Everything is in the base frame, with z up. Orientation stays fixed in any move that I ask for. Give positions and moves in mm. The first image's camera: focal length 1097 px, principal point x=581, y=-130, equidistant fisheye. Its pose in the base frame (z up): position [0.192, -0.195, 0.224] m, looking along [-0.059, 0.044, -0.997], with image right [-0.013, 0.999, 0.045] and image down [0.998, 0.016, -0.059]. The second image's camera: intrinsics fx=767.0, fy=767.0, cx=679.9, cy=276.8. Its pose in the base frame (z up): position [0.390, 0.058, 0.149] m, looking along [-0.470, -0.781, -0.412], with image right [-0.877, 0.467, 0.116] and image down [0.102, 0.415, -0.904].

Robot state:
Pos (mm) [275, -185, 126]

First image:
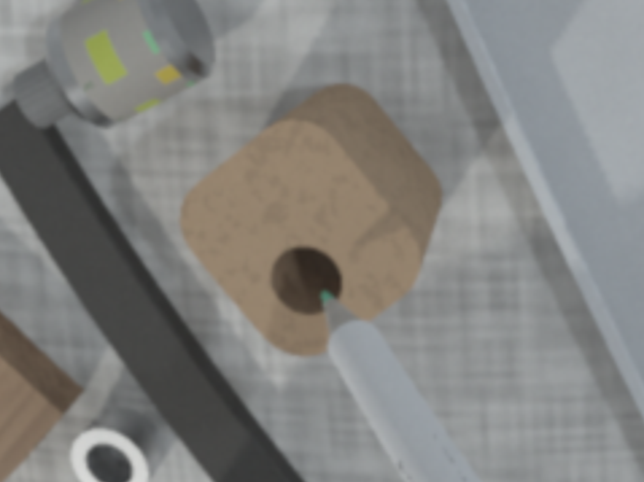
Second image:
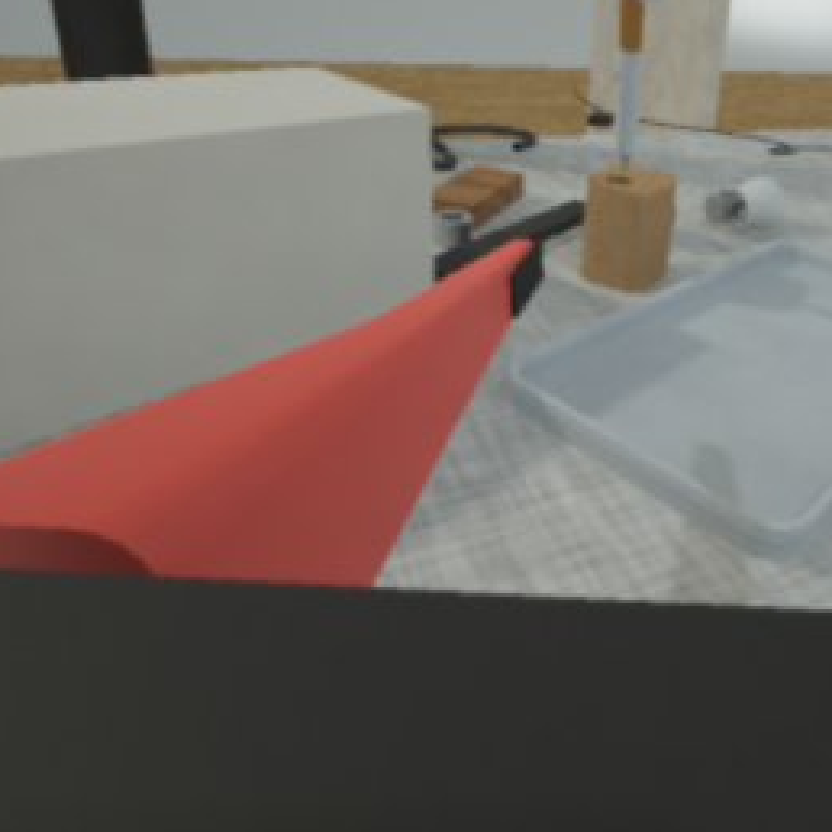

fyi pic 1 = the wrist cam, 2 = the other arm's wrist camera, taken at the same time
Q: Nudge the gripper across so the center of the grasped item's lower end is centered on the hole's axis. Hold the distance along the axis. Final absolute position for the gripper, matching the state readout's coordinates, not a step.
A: [275, -189, 126]
